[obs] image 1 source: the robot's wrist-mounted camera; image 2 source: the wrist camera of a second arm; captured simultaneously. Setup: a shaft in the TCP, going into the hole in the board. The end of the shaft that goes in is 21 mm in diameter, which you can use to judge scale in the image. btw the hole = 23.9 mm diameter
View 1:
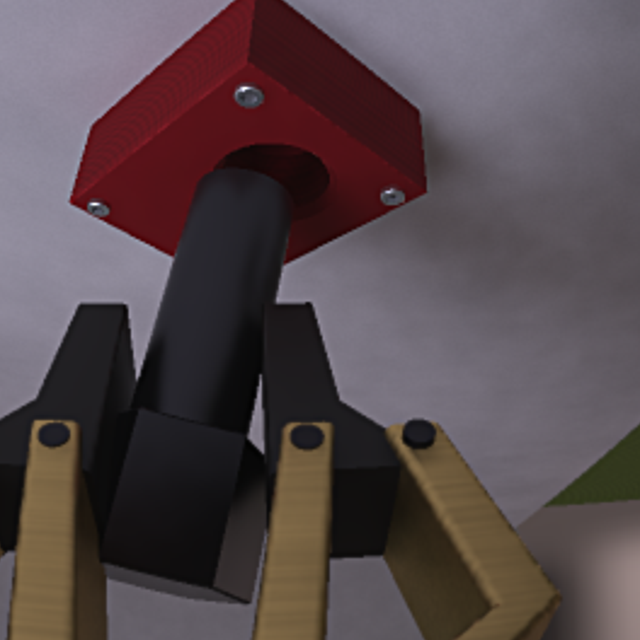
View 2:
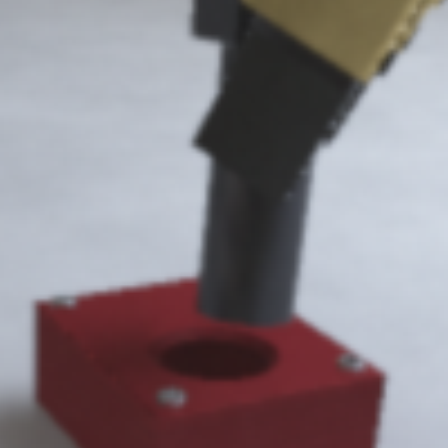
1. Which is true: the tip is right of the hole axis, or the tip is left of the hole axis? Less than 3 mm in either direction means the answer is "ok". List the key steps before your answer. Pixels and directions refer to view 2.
Tip at (244, 311), hole at (214, 352)
Gap along the axis ≈ 7.8 mm
Pushed straight in, it lands at (241, 345)
Its miss has a component of 26.6 px right
Scale that way ≈ 4.7 px/mm
Offset = 26.6 / 4.7 = 5.7 mm
Answer: Right

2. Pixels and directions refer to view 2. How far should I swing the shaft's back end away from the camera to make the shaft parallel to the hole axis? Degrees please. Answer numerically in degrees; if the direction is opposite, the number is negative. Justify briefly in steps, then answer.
If it were straight, the shaft would be seen about 68° from end-on
It's seen about 74° from end-on
Its back end leans 74 - 68 = 6° away from the camera, so its tip points towards the camera
Answer: -6

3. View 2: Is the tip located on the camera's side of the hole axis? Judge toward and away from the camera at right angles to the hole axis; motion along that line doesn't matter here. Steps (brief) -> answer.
View 2: tip at (244, 311), hole at (214, 352)
View 1: tip at (244, 201), hole at (274, 185)
Let g be the gap along the axis, d the offset away from view 2's camera, and s the offset to the right in view 2
s ≈ 5.7 mm
In view 2 it looks 9.0 mm out along the axis: 0.91 g + 0.4 d = 9.0
In view 1 it looks -6.0 mm across the axis (right is positive): -0.95 d - 0.31 s = -6.0
Solving: g = 7.9 mm, d = 4.5 mm
Answer: No

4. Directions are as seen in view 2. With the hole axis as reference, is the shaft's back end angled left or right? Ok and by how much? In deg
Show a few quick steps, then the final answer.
Tip at (244, 311)
20 mm back along its center line: (255, 216)
If it were straight, that would be at (251, 219)
The difference has a component of 3.7 px right
At about 4.94 px/mm, that's 3.7 / 4.94 = 0.7 mm
Its back end leans asin(0.7 / 20) = 2° that way, so its tip points left
Answer: Right, 2 degrees
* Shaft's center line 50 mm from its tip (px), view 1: (187, 428)
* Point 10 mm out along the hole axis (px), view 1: (271, 222)
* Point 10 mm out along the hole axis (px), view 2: (217, 308)
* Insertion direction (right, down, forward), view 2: [-0.02, 0.85, 0.53]
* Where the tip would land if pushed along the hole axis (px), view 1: (247, 171)

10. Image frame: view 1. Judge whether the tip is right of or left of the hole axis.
Left

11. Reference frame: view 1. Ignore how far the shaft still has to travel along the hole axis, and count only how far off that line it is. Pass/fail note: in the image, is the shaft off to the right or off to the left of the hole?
Off to the left
